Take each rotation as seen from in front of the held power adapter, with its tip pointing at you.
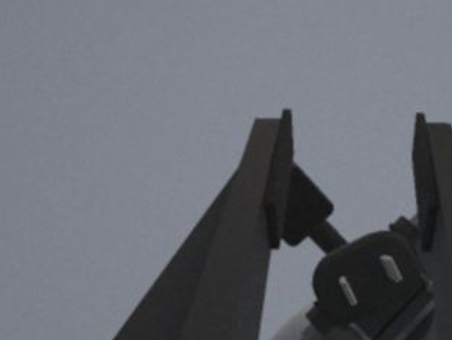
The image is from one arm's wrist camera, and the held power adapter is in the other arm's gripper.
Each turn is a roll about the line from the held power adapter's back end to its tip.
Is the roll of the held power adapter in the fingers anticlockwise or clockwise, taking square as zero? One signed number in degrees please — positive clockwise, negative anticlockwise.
18.8

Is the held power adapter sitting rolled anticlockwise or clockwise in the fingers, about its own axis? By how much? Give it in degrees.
Clockwise, 18.8°
